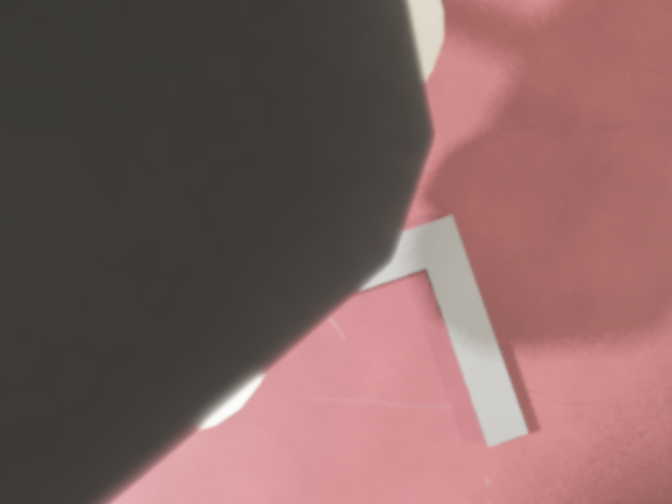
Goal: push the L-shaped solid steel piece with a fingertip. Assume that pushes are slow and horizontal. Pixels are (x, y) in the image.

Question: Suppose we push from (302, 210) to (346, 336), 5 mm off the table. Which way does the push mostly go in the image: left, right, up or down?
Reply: down

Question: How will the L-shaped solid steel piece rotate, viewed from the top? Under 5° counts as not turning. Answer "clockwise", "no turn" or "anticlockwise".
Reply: anticlockwise
